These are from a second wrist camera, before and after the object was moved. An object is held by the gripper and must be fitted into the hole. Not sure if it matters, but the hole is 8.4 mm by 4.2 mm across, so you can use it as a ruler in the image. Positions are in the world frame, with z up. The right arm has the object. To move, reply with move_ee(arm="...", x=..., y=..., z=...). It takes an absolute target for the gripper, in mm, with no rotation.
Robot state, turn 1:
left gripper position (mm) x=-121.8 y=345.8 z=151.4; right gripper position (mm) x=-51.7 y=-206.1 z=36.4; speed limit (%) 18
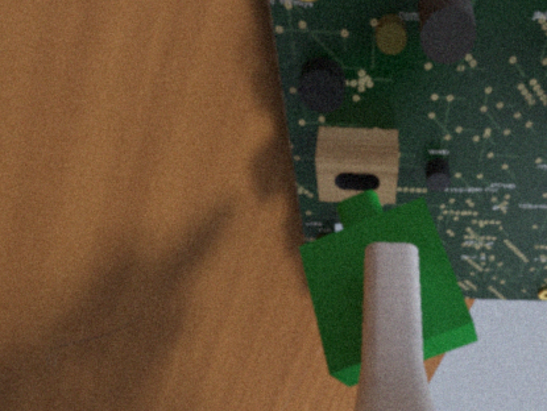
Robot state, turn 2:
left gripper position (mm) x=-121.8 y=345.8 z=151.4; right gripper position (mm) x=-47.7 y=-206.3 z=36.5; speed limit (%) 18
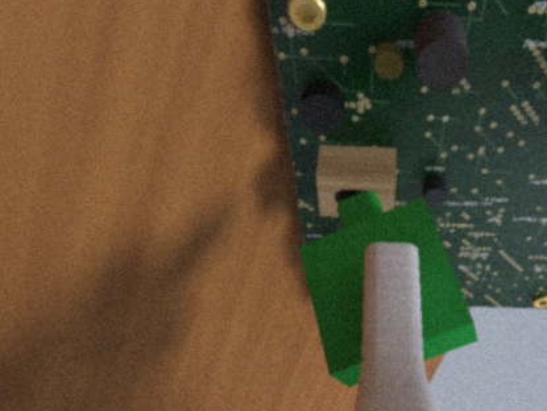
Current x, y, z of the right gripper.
x=-47.7 y=-206.3 z=36.5
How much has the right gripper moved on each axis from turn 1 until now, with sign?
x=4.0 y=-0.2 z=0.1
